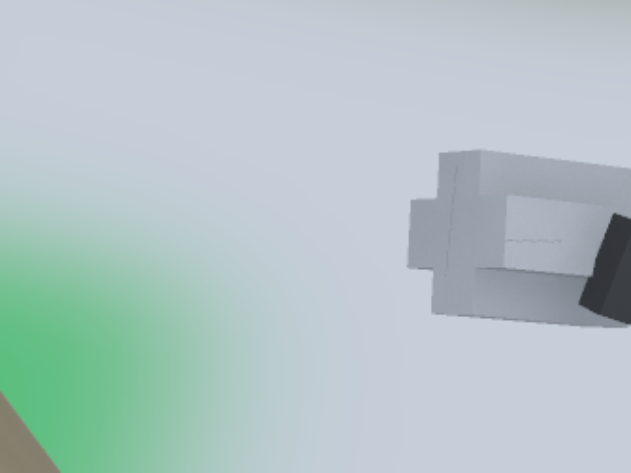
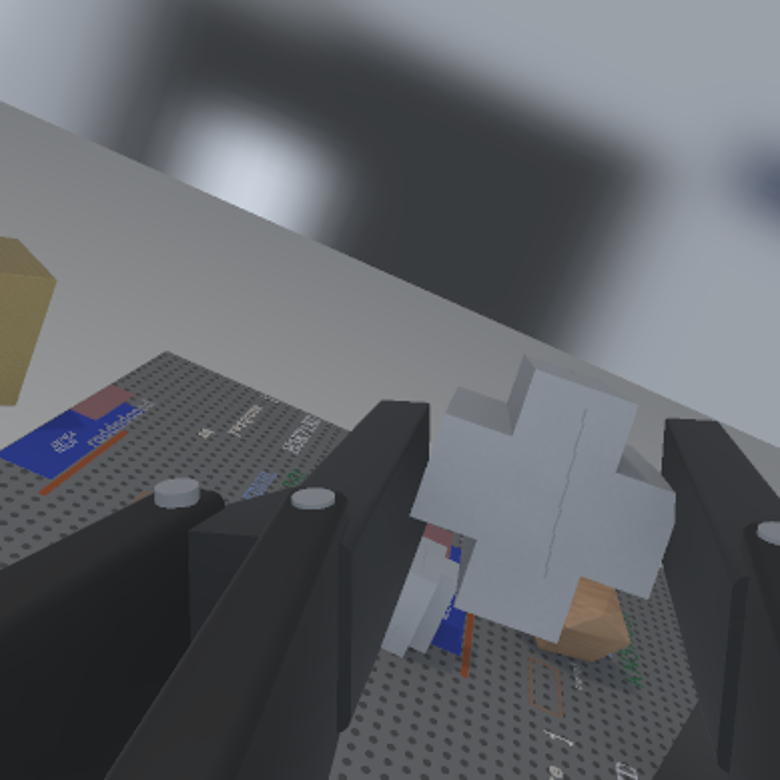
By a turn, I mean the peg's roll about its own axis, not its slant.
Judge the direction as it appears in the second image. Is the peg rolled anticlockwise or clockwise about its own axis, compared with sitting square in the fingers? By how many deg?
clockwise, 16°
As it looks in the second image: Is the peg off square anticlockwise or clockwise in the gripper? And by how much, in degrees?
clockwise, 16°
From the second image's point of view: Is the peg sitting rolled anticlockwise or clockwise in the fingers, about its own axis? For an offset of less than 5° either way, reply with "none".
clockwise
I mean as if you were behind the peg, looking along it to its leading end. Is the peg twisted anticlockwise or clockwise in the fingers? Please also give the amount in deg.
clockwise, 16°
